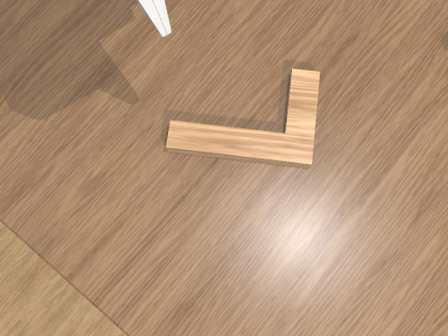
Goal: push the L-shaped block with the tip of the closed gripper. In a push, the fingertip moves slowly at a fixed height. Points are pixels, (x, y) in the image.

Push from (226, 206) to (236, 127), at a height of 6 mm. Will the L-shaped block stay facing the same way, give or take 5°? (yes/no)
no
